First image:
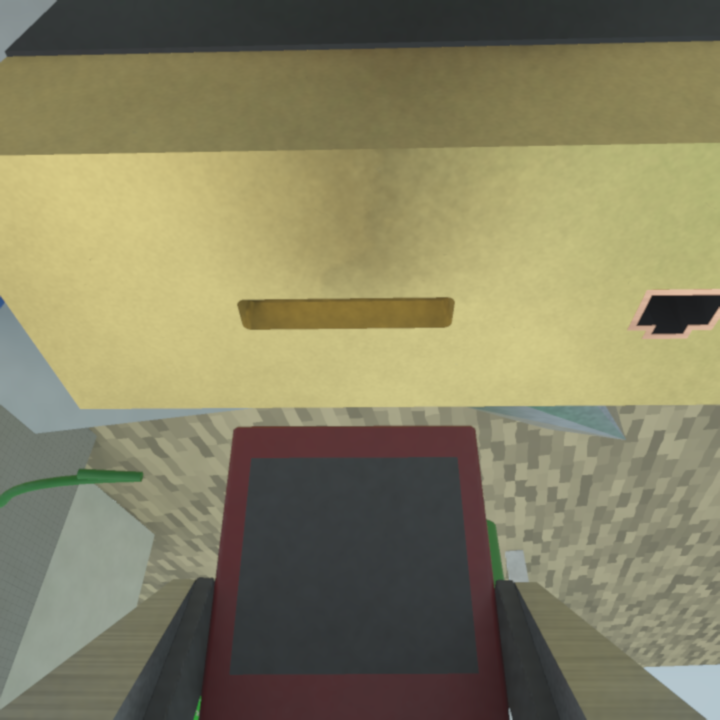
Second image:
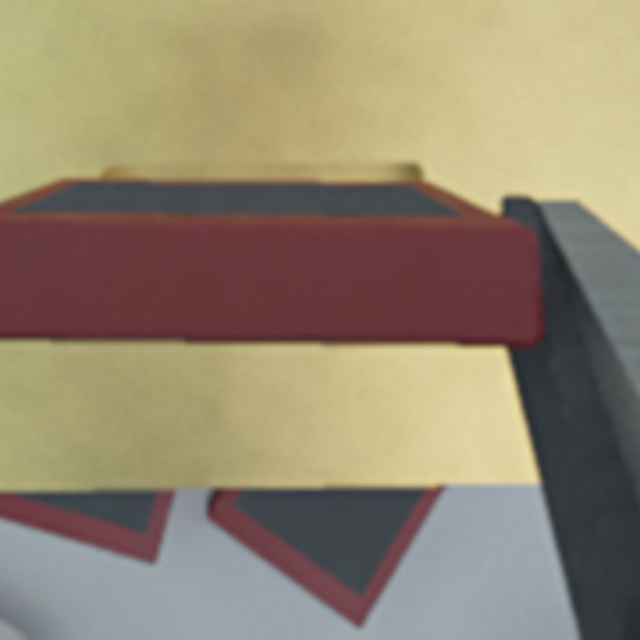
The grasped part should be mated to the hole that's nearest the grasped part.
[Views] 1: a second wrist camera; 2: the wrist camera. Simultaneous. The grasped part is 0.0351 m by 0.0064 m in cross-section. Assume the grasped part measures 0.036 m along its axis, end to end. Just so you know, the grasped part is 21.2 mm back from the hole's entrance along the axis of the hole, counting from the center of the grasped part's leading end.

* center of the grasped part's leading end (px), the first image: [354, 433]
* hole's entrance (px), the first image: [346, 314]
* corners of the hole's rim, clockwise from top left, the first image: [235, 299], [455, 297], [451, 327], [243, 330]
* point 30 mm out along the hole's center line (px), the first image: [340, 473]
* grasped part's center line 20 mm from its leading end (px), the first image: [354, 575]
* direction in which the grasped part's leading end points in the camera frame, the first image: [0.00, -0.86, 0.51]
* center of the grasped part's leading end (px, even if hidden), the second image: [246, 216]
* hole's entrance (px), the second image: [262, 197]
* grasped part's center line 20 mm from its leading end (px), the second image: [241, 246]
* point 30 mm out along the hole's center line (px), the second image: [265, 295]
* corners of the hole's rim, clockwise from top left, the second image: [99, 166], [424, 161], [426, 229], [99, 234]
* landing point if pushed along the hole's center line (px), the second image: [247, 162]
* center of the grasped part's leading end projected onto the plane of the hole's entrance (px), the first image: [356, 329]
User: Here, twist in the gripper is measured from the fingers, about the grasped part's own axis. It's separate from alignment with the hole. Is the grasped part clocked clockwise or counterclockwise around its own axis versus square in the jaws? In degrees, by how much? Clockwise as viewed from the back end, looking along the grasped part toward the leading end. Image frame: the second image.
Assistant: 0 degrees
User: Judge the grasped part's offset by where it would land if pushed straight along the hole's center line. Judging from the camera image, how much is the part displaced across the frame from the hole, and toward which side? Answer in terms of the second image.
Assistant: 2 mm toward the left
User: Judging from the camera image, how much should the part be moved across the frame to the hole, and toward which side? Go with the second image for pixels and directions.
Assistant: 2 mm toward the right
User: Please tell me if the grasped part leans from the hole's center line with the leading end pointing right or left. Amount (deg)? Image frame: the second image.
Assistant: 1 degree right
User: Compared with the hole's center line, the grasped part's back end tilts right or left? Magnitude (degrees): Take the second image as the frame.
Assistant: 1 degree left
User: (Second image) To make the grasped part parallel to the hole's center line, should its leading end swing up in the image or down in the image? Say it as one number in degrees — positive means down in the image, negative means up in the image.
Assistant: -10
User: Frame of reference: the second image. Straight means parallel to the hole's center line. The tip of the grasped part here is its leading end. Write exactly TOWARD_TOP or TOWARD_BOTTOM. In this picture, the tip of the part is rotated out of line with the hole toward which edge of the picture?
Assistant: TOWARD_BOTTOM
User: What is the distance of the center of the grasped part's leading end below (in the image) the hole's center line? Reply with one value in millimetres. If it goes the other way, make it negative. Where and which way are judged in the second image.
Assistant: -4
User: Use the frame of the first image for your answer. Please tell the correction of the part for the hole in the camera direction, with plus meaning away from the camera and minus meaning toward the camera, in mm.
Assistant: -4 mm
